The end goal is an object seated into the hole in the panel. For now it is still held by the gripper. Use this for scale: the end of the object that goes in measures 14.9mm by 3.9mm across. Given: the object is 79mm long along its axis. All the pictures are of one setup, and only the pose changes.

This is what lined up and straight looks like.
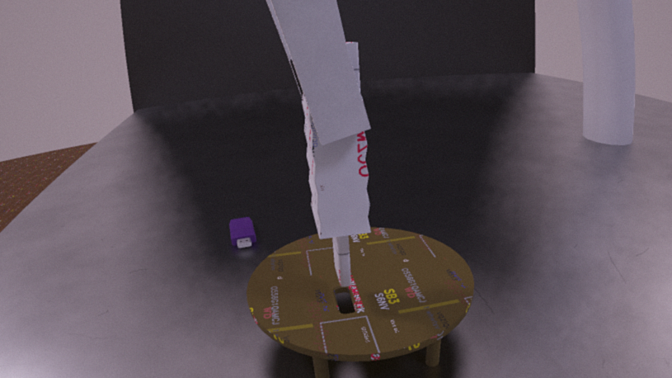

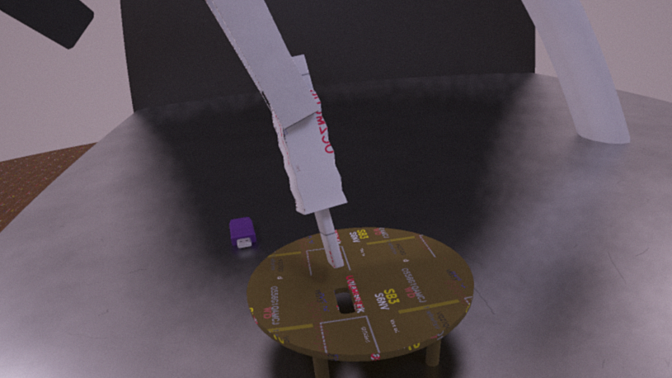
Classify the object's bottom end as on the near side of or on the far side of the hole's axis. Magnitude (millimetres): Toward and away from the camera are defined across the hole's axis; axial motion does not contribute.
13.6 mm to the far side
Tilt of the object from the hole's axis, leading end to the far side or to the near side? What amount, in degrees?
17.8 deg to the near side
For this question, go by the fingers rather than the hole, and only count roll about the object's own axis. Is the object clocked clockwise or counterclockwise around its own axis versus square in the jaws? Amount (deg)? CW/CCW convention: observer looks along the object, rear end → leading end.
6.0 deg counterclockwise

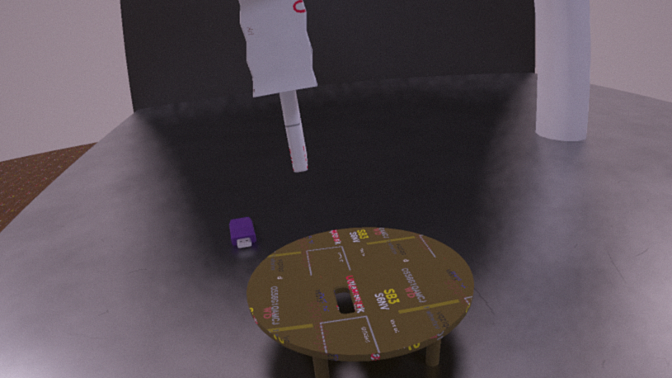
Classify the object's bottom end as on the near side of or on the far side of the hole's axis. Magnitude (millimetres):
12.1 mm to the near side
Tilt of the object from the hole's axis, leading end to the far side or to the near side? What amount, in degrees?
0.5 deg to the far side

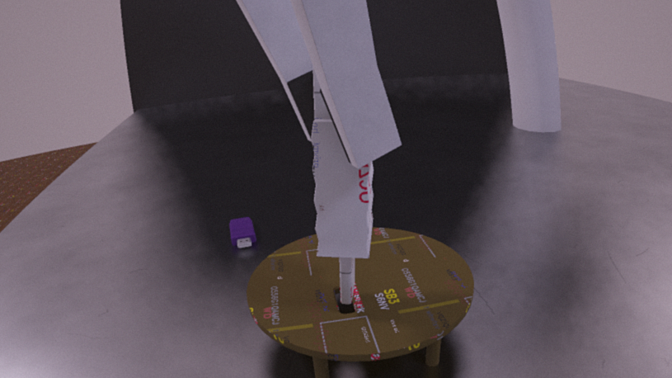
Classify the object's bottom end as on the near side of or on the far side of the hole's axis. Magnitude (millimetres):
2.7 mm to the near side
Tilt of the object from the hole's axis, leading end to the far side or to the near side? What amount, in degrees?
1.4 deg to the far side
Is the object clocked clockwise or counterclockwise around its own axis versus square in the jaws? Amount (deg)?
29.3 deg clockwise

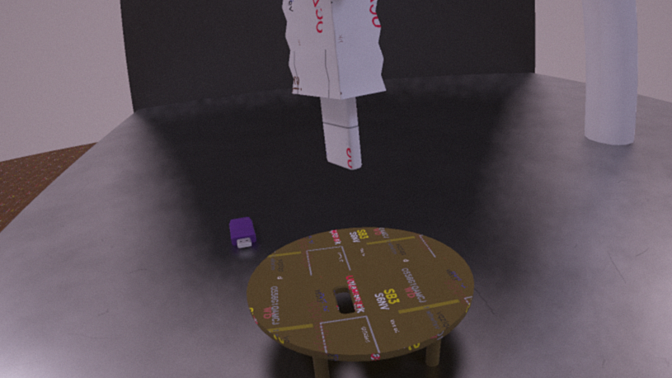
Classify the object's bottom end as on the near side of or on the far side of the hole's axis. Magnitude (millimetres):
0.9 mm to the near side
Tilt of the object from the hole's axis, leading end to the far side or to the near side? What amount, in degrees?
0.4 deg to the far side

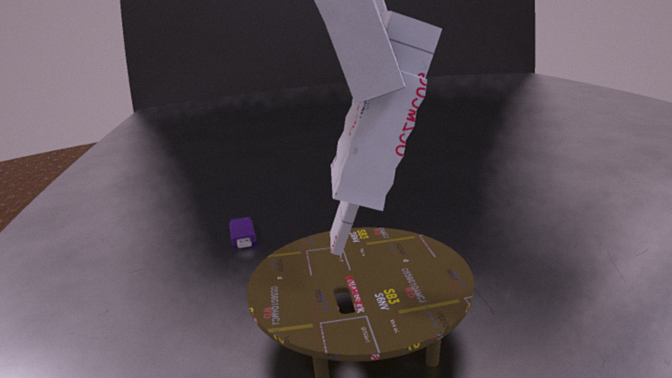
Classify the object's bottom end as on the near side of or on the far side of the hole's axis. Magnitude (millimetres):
3.5 mm to the far side
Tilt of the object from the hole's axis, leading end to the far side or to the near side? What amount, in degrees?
3.9 deg to the far side
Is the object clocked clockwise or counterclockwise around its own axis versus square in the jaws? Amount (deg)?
18.4 deg counterclockwise

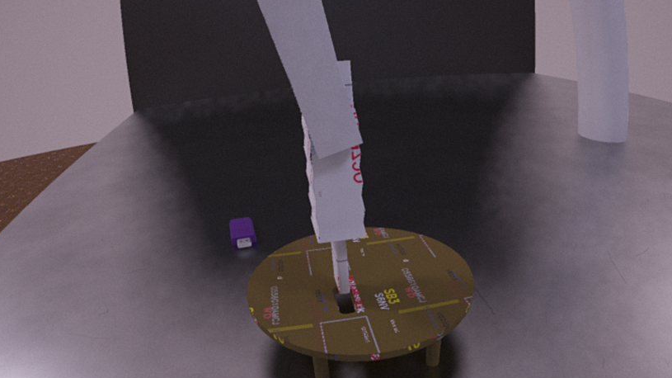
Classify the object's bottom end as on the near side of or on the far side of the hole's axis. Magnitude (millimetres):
3.6 mm to the far side
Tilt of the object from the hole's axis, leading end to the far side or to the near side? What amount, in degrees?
7.0 deg to the near side
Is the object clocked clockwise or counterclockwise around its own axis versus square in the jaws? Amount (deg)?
0.0 deg

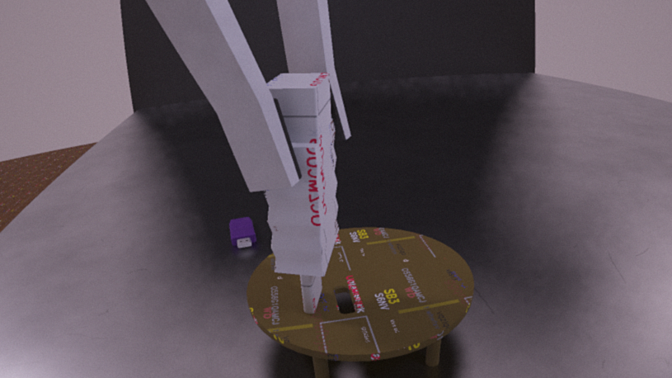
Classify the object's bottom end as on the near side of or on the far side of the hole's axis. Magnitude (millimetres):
0.9 mm to the near side
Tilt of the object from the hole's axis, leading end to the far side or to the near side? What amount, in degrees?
6.3 deg to the far side
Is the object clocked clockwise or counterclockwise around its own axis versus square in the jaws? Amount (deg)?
13.2 deg counterclockwise
